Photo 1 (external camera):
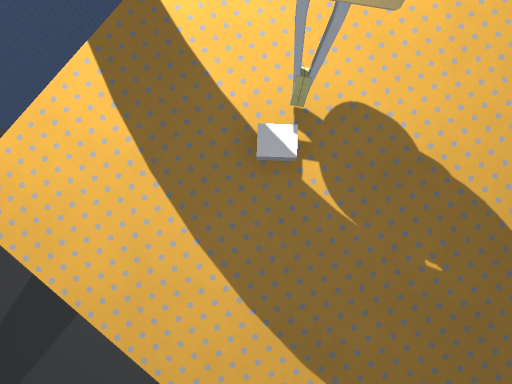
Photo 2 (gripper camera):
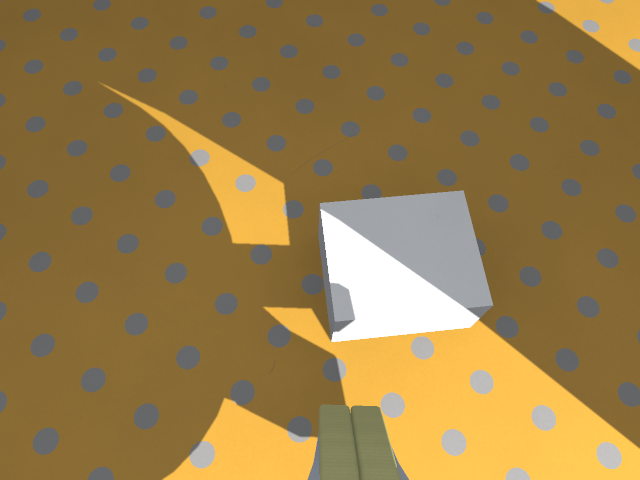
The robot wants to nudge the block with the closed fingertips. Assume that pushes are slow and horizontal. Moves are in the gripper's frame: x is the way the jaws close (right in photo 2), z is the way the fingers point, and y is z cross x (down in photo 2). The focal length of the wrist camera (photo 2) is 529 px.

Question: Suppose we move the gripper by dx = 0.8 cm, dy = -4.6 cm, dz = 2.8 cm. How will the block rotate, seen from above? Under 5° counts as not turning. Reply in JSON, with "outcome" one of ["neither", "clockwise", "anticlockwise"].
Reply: {"outcome": "clockwise"}

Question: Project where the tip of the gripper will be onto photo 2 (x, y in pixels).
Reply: (379, 238)

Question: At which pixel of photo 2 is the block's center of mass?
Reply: (396, 266)

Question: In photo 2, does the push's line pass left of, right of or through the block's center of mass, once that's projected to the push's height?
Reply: Left of it

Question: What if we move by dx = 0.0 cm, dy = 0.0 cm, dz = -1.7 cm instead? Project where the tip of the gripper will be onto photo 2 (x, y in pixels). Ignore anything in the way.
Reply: (353, 475)
